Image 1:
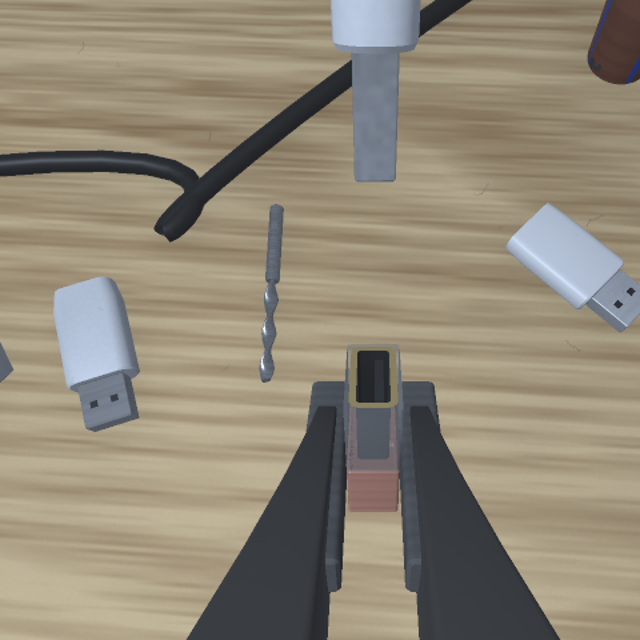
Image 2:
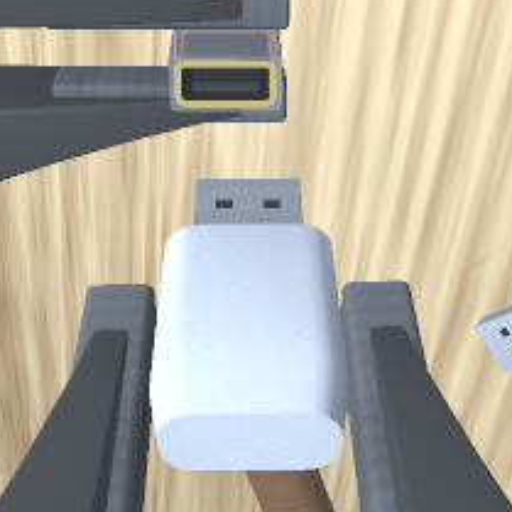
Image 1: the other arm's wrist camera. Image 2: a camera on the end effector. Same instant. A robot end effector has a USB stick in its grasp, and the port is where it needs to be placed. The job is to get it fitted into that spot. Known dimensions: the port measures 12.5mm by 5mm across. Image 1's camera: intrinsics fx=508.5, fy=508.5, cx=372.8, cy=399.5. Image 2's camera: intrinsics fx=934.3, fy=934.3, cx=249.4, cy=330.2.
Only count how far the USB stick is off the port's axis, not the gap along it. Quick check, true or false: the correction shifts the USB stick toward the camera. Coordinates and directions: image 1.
True
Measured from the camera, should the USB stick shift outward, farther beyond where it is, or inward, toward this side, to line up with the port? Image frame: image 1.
Inward
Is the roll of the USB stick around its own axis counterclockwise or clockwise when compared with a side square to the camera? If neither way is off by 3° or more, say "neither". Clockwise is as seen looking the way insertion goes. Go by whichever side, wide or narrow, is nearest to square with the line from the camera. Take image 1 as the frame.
neither
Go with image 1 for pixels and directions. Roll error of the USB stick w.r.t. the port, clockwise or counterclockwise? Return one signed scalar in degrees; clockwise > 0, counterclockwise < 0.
-1
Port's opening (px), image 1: (373, 375)
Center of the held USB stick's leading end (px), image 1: (374, 164)
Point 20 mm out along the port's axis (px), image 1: (373, 250)
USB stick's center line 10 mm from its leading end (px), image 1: (374, 63)
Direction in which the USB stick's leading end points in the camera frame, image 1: [0.00, 0.74, 0.67]
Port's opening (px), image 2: (225, 84)
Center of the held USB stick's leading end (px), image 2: (248, 194)
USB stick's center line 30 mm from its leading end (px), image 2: (249, 364)
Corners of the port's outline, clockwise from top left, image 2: (180, 67), (269, 67), (269, 100), (181, 100)
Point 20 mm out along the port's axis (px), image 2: (223, 154)
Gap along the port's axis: 29.3 mm
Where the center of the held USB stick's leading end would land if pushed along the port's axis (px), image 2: (246, 84)
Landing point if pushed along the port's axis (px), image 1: (373, 363)
